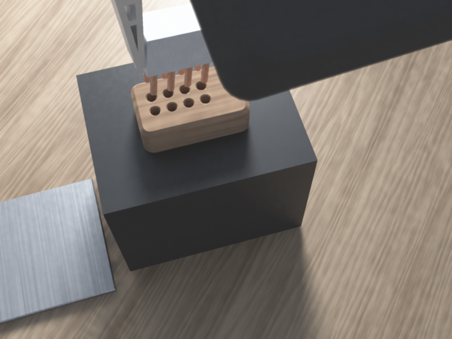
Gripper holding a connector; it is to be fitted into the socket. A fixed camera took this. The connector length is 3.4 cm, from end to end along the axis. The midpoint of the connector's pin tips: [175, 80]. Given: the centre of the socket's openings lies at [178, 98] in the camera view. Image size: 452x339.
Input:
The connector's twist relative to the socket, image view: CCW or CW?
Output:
CCW
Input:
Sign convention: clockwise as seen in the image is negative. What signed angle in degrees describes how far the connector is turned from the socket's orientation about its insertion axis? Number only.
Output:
8
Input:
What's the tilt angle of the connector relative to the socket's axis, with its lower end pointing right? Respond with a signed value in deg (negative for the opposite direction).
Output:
-8
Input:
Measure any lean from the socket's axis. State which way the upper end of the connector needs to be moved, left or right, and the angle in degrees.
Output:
Left, 8 degrees
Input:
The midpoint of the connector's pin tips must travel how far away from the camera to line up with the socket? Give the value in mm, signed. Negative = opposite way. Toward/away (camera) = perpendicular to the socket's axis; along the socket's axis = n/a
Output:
0.3
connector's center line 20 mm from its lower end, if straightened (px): [171, 51]
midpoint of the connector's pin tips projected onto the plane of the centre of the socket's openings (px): [178, 98]
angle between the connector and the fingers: 5°
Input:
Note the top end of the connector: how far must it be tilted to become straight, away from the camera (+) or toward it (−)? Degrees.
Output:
-7°
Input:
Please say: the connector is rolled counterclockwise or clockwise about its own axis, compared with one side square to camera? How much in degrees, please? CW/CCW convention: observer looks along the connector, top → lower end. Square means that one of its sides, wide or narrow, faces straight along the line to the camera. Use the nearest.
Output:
counterclockwise, 23°
